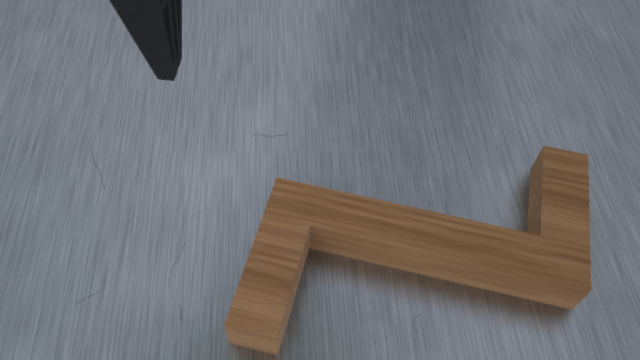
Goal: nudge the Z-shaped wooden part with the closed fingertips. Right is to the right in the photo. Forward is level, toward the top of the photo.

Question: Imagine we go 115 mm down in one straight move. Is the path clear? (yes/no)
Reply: no
